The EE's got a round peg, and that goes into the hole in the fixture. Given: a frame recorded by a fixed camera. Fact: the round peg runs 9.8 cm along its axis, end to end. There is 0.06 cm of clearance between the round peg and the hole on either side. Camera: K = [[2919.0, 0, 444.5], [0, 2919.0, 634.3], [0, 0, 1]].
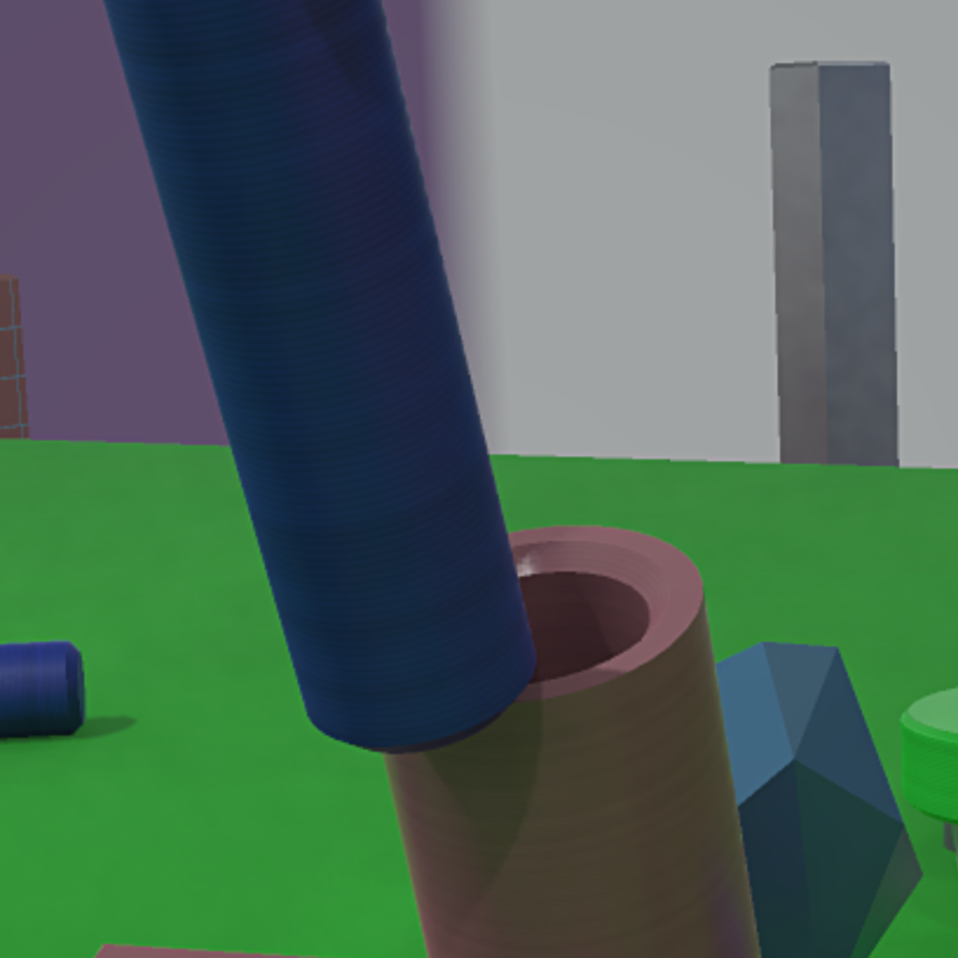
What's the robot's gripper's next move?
Tilt the round peg's tail end 2.1° right, pivoting on its tip. Move the round peg 9 mm right and 13 mm away from the camera. Then guide it straight in.
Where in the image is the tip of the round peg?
[425, 701]
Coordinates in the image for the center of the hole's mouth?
[529, 610]
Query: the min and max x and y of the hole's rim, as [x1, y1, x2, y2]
[412, 552, 646, 673]
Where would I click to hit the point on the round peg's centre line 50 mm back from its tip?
[265, 87]
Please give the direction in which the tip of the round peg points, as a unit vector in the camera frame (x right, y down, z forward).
[0.21, 0.84, 0.49]
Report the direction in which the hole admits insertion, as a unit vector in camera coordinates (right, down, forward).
[0.18, 0.86, 0.49]
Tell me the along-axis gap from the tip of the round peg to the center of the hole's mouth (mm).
1 mm
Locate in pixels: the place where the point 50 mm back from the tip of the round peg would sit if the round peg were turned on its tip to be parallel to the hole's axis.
[292, 79]
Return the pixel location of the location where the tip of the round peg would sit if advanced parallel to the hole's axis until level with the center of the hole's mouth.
[429, 717]
